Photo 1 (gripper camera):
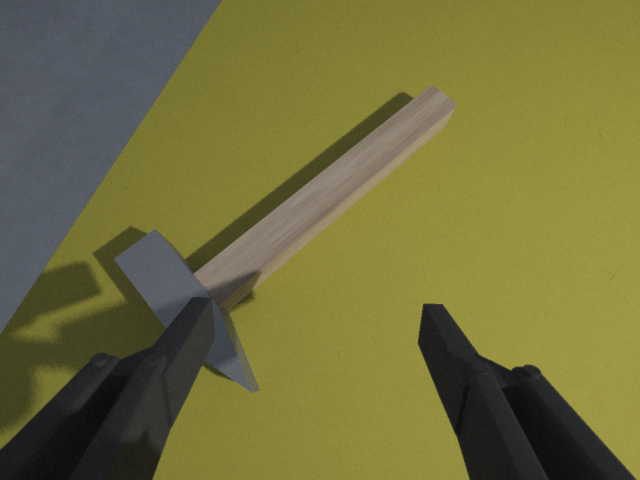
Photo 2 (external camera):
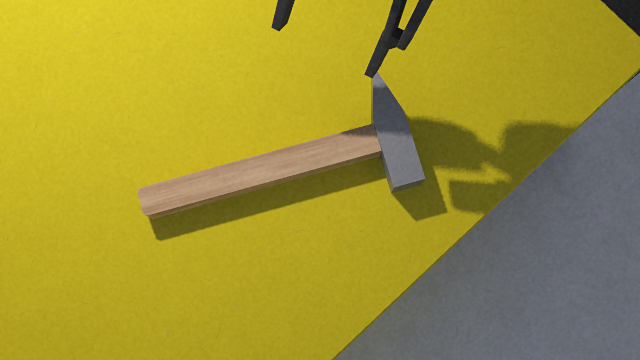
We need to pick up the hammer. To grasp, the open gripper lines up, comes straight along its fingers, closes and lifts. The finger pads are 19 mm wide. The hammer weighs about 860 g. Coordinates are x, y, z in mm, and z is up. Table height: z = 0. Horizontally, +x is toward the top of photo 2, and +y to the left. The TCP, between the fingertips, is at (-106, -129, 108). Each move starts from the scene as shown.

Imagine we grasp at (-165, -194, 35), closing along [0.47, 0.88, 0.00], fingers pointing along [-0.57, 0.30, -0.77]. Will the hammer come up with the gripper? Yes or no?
No

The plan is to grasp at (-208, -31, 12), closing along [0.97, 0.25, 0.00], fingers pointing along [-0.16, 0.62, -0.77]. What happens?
It swings in the fingers, since they grip too far from its center of mass.
